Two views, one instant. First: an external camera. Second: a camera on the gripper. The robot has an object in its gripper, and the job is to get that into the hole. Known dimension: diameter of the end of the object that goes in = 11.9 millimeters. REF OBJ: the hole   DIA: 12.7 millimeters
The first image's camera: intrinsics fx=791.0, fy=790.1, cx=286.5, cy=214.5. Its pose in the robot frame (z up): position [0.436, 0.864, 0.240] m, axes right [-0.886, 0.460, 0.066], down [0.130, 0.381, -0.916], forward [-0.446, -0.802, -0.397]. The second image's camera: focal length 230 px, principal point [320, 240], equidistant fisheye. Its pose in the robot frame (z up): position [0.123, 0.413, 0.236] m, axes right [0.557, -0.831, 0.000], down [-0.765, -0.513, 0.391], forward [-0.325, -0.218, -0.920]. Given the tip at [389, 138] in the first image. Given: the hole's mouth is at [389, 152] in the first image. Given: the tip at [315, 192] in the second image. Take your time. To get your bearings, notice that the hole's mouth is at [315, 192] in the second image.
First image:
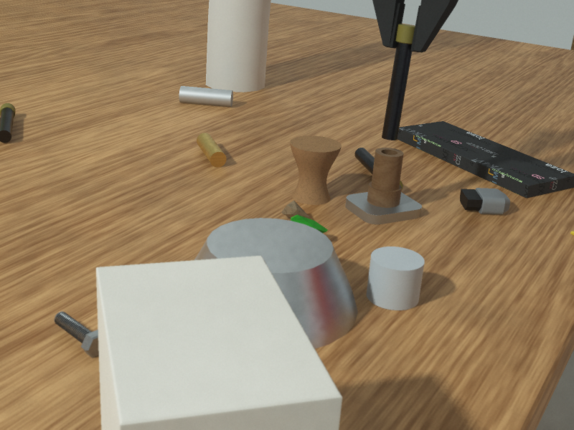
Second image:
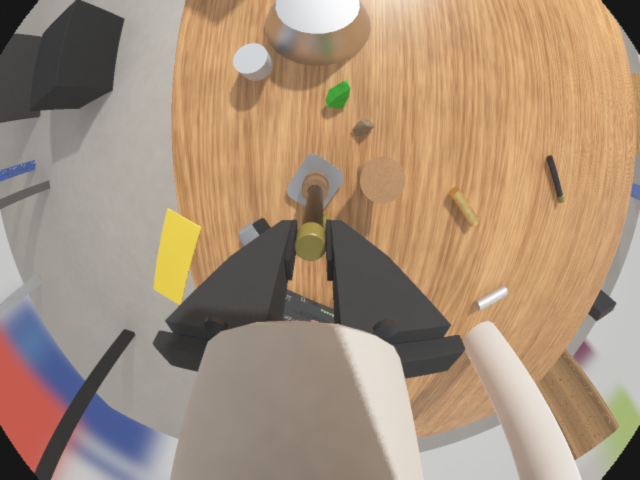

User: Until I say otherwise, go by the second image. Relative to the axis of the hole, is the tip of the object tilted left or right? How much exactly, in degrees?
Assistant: 1° right
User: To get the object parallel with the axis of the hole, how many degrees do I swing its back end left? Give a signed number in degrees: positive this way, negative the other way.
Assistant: -1
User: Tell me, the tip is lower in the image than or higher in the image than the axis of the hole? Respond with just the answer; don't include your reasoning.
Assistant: Higher
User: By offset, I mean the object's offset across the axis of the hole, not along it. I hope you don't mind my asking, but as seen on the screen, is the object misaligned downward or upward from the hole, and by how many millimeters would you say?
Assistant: Upward, 2.2 mm
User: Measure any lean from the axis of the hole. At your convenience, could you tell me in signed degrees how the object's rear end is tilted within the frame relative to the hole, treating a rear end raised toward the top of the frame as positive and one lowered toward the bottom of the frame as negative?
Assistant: -6°
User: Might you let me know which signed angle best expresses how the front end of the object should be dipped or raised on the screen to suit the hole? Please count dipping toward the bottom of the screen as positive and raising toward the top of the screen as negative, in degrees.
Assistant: +6°
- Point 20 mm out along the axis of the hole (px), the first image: [392, 127]
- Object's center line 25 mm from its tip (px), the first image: [394, 105]
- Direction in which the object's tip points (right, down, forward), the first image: [-0.12, 0.94, 0.32]
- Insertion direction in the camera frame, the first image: [-0.07, 0.92, 0.40]
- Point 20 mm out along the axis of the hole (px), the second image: [314, 197]
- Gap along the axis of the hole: 11.5 mm
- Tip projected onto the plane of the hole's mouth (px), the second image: [315, 189]
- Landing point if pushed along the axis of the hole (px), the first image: [387, 152]
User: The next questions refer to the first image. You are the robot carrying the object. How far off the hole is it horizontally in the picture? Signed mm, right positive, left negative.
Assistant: -1.3 mm
